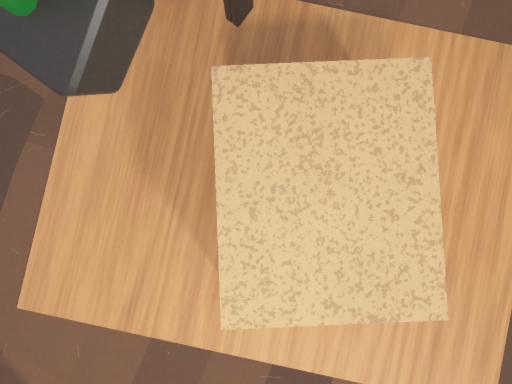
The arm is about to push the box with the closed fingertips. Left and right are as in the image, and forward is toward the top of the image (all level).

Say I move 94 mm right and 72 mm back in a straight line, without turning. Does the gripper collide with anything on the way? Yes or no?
Yes
